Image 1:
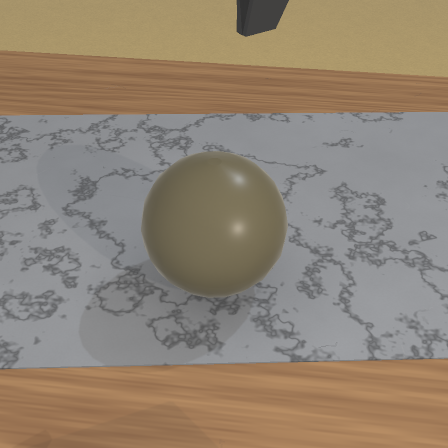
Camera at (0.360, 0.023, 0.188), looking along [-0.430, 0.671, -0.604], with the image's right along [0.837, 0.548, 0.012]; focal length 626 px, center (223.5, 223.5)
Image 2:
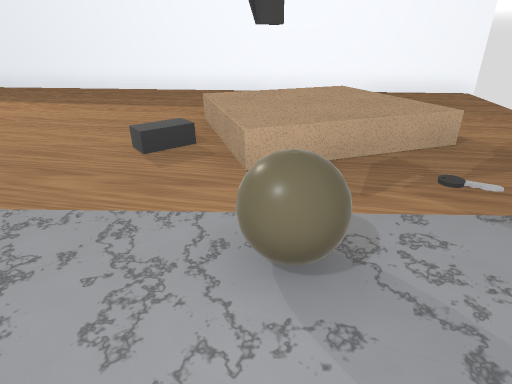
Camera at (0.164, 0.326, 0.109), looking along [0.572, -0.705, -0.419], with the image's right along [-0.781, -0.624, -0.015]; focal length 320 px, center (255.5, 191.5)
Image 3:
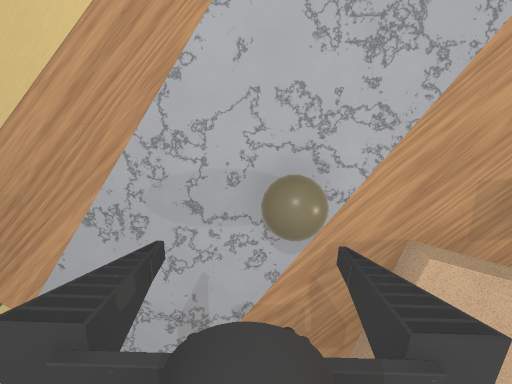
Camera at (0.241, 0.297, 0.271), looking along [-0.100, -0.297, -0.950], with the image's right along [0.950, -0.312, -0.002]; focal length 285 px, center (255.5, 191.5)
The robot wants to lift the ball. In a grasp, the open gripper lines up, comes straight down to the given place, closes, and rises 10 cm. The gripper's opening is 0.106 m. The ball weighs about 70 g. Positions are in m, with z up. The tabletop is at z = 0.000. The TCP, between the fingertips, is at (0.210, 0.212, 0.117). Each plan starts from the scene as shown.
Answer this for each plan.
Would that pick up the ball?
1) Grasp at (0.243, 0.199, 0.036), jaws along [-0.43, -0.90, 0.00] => Yes.
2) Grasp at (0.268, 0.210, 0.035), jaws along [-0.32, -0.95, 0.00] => No.
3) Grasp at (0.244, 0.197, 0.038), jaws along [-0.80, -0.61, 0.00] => Yes.
